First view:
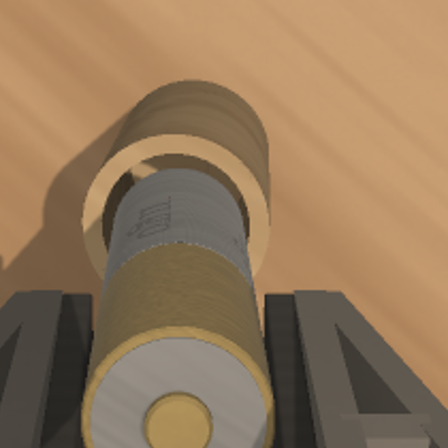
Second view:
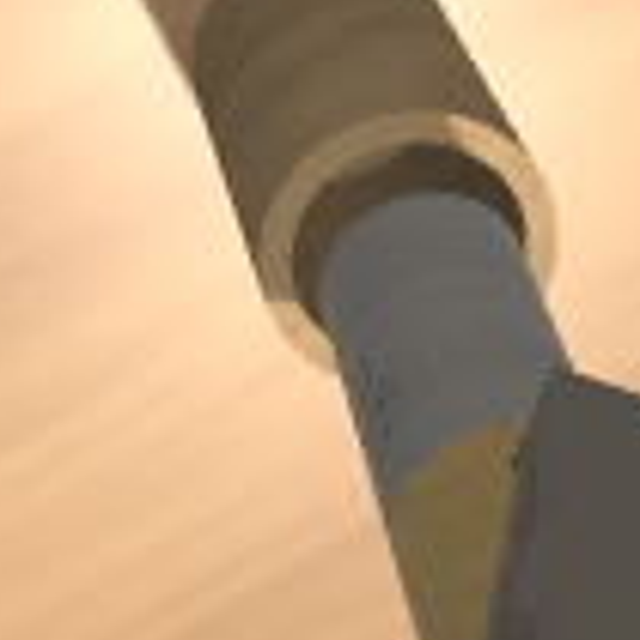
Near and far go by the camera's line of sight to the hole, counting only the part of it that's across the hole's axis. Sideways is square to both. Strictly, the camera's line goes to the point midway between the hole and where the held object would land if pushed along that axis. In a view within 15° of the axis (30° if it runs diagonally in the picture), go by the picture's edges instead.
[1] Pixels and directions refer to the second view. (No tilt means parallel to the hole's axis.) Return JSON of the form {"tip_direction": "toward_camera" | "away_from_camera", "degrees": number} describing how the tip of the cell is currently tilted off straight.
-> {"tip_direction": "toward_camera", "degrees": 2.9}
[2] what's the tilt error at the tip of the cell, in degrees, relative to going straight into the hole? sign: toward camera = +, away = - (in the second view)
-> +2.9°
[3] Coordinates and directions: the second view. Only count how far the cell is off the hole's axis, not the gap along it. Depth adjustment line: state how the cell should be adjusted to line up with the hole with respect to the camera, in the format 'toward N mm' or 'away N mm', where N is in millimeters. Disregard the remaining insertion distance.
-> toward 1 mm
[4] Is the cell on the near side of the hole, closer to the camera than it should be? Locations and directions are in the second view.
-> No
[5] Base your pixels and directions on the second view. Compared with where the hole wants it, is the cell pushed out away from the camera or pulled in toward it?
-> Pushed out
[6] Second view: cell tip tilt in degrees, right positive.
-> 2.5
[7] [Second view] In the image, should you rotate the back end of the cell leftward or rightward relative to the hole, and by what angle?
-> Rightward, 2.5°
